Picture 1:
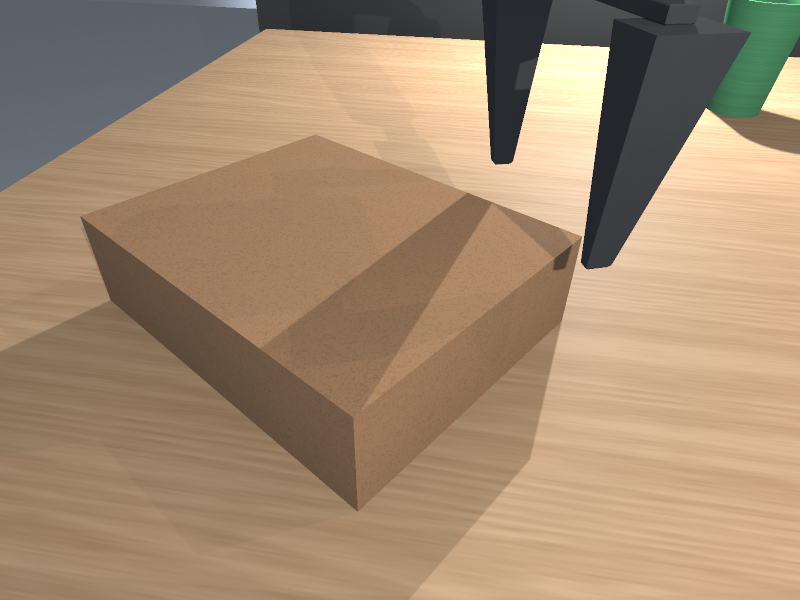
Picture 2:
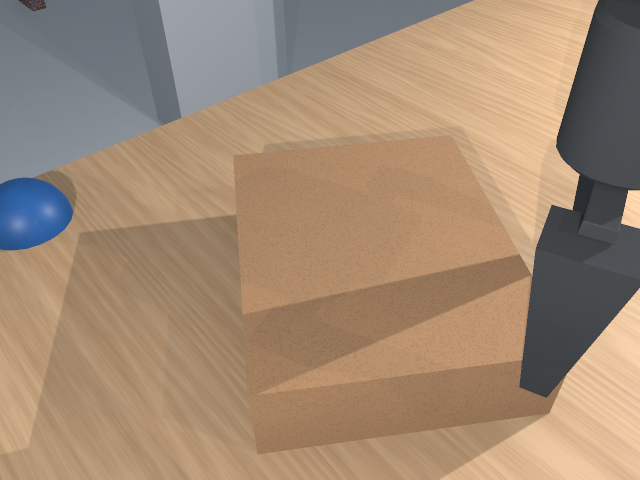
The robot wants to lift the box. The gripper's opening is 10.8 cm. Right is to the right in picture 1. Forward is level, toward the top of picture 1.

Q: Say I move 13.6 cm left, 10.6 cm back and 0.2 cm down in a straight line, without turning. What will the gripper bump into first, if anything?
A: Nothing
